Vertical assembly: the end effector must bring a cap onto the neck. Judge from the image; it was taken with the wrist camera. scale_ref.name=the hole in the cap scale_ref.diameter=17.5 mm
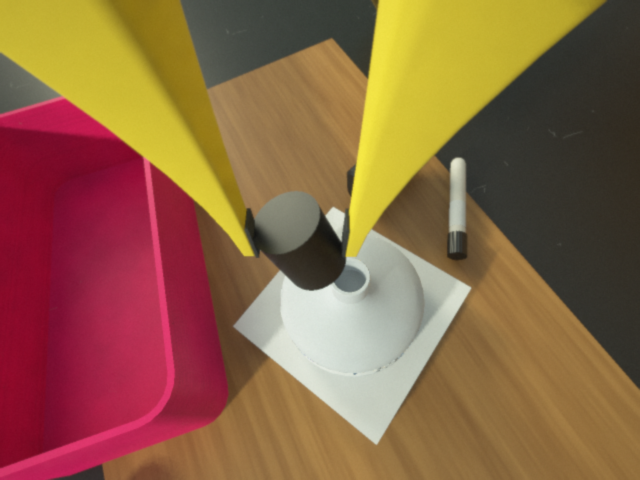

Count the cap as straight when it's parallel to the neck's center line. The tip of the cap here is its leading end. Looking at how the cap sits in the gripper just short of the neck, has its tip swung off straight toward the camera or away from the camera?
Its tip has swung 8° toward the camera.

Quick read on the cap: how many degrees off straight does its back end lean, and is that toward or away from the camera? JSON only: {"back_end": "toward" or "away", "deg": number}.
{"back_end": "away", "deg": 8}

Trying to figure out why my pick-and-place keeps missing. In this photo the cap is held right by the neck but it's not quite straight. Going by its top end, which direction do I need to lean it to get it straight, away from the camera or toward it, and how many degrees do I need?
Toward the camera, 8°

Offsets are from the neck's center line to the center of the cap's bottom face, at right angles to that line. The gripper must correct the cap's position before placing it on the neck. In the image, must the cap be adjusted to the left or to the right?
To the right

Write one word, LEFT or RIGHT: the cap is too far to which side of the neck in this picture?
LEFT

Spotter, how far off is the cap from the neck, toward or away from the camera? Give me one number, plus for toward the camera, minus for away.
+1.8 mm

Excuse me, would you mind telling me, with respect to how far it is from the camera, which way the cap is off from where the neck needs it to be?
Too near the camera

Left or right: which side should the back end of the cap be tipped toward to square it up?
Right

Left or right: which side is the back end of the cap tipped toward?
Left
